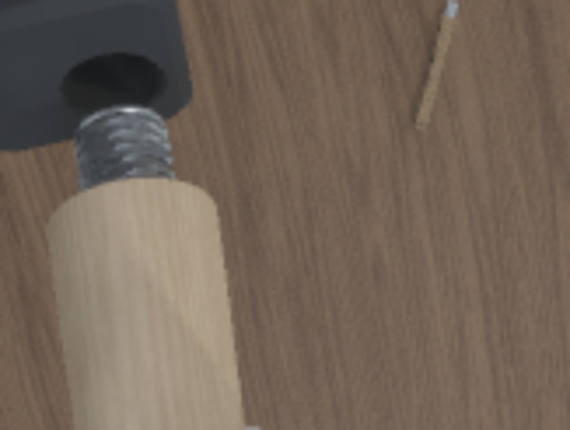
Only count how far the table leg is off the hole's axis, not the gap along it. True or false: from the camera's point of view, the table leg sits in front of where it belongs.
False
